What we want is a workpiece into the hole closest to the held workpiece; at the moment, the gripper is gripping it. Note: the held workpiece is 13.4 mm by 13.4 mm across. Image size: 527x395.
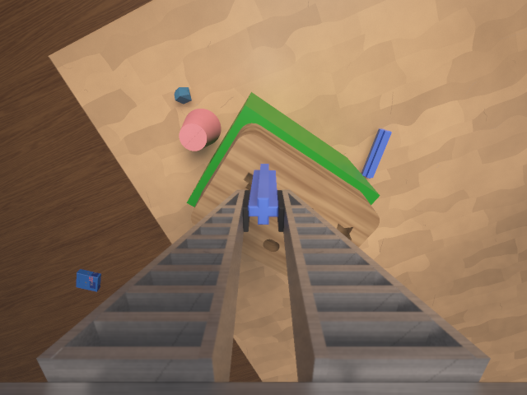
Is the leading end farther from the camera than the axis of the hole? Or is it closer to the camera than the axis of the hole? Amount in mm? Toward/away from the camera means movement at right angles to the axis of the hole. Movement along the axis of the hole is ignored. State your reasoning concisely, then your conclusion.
Leading end at [264, 173], hole at [255, 182]
Gap along the axis ≈ 10.4 mm
Pushed straight in, it lands at [264, 168]
Its miss has a component of 14.6 px closer to the camera
Scale that way ≈ 1.4 px/mm
Offset = 14.6 / 1.4 = 10.4 mm
Answer: 10.4 mm closer
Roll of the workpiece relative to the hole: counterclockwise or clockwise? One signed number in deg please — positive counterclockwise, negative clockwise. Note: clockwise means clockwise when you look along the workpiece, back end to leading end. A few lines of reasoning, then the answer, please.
Across its leading end, its midline runs from [255, 173] to [274, 173]
Matched to the hole, that would run from [256, 168] to [272, 178]
So it's rolled about 33° counterclockwise
Answer: 33
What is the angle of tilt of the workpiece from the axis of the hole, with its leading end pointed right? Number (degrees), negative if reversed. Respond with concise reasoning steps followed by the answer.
Leading end at [264, 173]
50 mm back along its center line: [263, 207]
If it were straight, that would be at [264, 211]
The difference has a component of 1.7 px left
At about 2.14 px/mm, that's 1.7 / 2.14 = 0.8 mm
Its back end leans asin(0.8 / 50) = 1° that way, so its leading end points right
Answer: 1
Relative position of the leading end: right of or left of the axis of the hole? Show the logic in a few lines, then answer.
Leading end at [264, 173], hole at [255, 182]
Gap along the axis ≈ 10.4 mm
Pushed straight in, it lands at [264, 168]
Its miss has a component of 9.0 px right
Scale that way ≈ 1.5 px/mm
Offset = 9.0 / 1.5 = 6.0 mm
Answer: Right
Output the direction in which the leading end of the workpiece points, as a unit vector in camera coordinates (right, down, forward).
[0.02, -0.39, 0.92]
